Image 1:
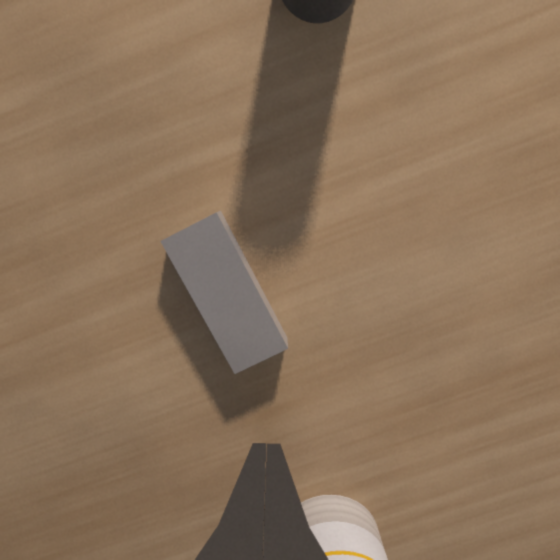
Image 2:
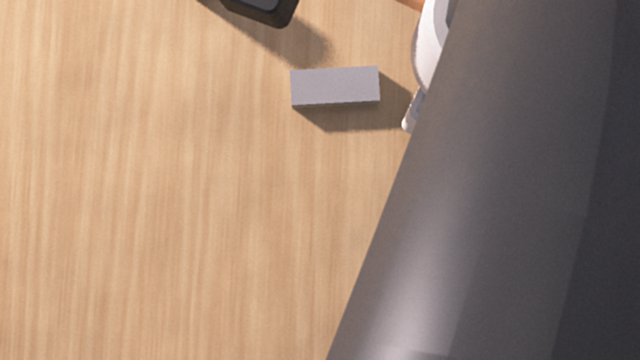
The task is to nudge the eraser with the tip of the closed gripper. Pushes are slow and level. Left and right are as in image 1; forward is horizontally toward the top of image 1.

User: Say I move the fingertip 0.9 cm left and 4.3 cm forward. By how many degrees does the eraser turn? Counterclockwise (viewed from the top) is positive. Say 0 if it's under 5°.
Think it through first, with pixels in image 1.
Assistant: The push goes from (266, 452) to (240, 348).
In image 1, it goes mostly up.
The center of mass is at (227, 292).
The push's line passes through the center of mass.
Pushing up, through the center of mass, slides it with almost no turn.
Answer: 0

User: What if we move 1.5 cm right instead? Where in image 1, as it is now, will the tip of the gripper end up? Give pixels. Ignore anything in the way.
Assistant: (303, 452)
